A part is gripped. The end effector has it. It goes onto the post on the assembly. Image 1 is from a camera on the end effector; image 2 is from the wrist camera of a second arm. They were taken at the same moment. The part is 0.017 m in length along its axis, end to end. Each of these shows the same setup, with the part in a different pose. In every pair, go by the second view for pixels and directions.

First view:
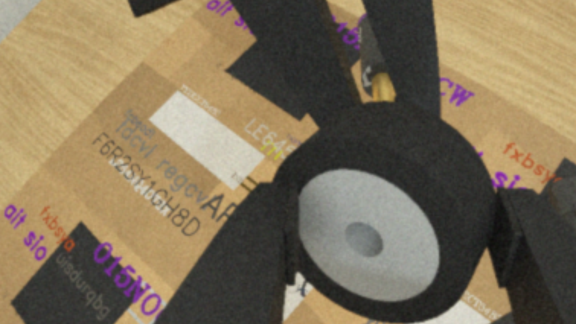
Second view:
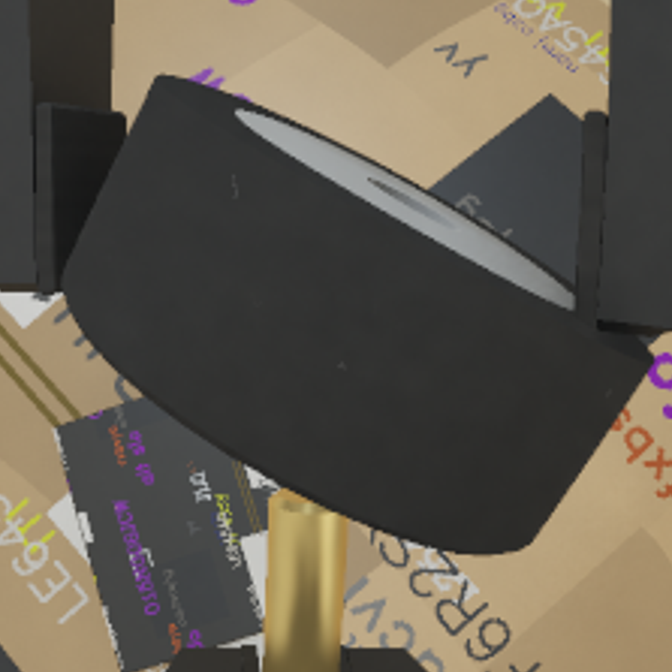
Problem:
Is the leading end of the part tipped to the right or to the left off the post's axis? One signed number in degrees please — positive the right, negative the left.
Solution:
-26
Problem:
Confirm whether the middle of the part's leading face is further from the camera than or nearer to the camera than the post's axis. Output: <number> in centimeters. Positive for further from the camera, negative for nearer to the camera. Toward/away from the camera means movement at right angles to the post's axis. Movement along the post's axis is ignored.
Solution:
-0.45
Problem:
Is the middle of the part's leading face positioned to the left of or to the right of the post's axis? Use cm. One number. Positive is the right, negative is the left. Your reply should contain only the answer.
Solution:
-0.07
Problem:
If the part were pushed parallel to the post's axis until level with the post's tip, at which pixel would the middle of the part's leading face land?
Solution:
(301, 508)

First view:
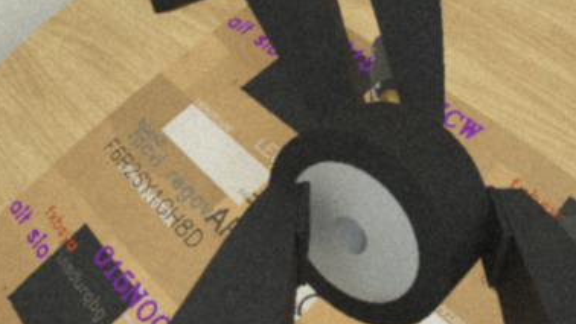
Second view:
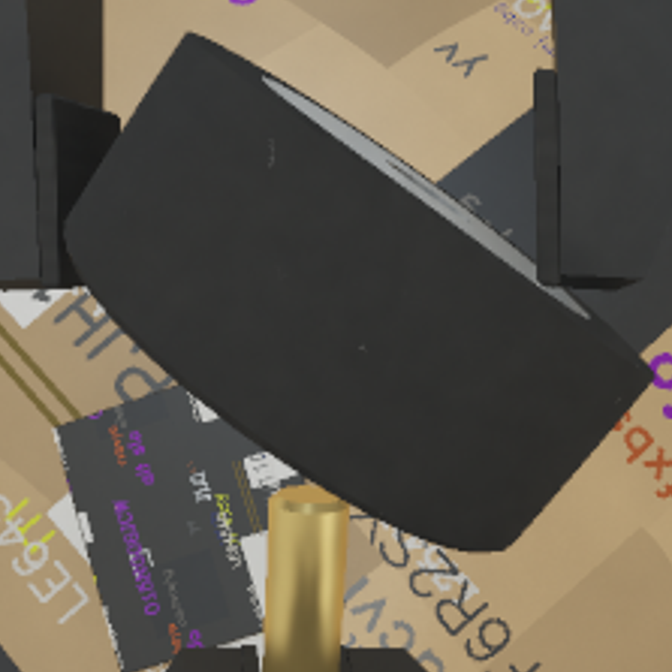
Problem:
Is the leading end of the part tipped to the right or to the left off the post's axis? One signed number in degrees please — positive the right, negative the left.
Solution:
-33
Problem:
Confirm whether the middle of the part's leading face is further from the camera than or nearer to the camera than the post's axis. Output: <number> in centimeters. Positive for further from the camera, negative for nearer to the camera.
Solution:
-0.58
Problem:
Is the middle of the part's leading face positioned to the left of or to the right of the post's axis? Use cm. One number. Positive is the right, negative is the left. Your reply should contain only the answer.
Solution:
-0.14
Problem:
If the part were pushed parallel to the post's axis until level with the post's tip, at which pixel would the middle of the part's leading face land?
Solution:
(291, 513)

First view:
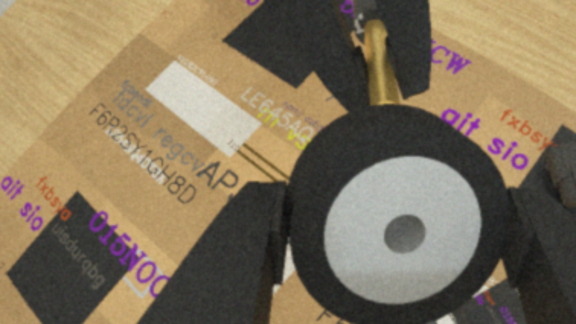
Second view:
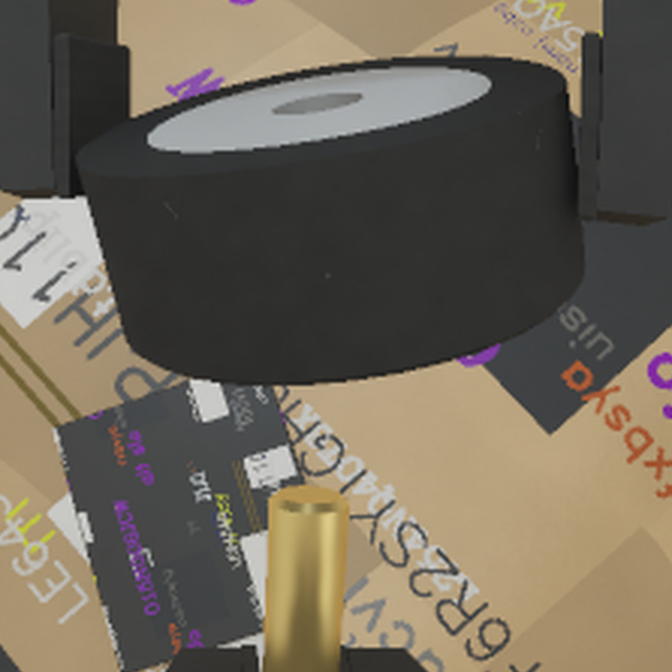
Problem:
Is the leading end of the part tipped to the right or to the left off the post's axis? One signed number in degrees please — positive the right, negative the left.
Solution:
11
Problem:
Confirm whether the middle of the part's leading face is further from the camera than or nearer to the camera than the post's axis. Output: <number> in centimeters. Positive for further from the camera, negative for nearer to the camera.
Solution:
1.08
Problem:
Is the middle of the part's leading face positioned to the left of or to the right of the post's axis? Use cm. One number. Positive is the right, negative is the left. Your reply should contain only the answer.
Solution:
0.30
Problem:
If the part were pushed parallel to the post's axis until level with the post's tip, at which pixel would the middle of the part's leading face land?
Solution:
(344, 465)

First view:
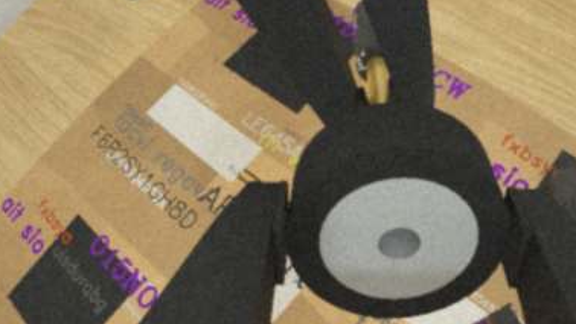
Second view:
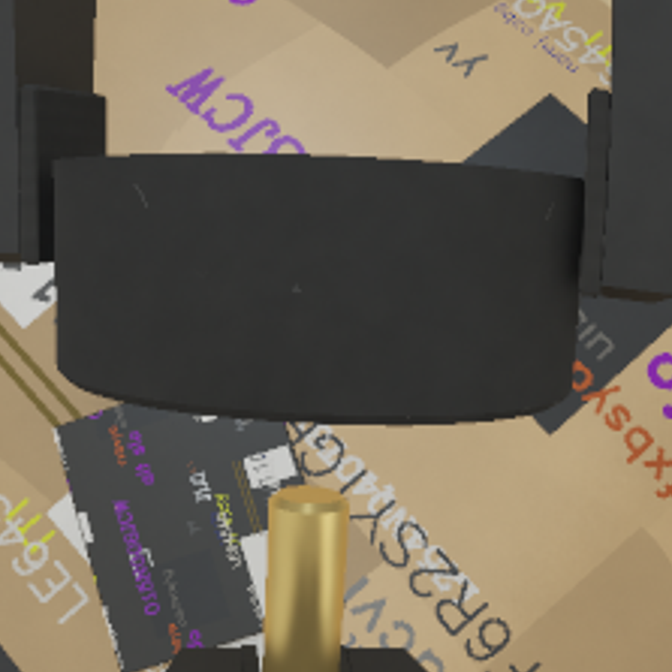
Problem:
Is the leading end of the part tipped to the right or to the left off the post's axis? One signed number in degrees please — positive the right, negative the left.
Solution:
0
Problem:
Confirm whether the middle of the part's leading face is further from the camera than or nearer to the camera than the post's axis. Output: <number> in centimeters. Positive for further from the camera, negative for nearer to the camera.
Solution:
0.00
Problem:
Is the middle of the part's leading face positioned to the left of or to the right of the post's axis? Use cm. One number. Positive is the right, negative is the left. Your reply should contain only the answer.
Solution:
0.00
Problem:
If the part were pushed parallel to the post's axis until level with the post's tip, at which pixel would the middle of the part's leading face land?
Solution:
(309, 494)
